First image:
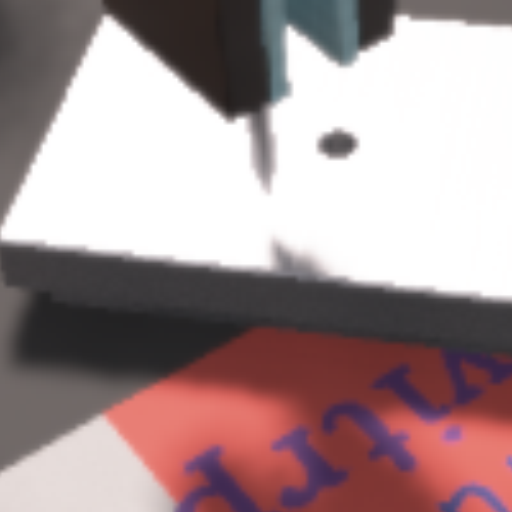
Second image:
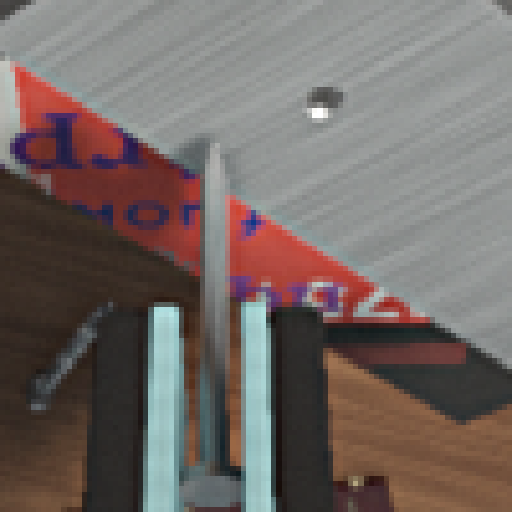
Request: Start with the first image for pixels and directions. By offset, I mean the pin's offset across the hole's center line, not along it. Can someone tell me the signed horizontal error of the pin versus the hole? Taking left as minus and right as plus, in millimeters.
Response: -7.0 mm
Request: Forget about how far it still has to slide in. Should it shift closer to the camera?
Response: No
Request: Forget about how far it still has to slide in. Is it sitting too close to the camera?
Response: Yes
